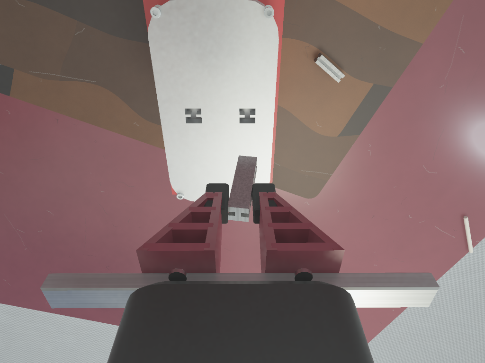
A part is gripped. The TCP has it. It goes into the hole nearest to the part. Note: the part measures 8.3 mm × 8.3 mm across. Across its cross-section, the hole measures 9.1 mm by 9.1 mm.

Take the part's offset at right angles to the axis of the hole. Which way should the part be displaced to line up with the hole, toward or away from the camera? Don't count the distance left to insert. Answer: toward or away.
toward

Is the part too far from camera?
Yes

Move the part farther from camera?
No

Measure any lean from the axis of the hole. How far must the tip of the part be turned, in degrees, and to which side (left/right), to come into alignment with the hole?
9 degrees, left

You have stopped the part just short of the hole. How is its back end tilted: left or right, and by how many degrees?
Left, 9°

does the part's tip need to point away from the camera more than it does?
yes
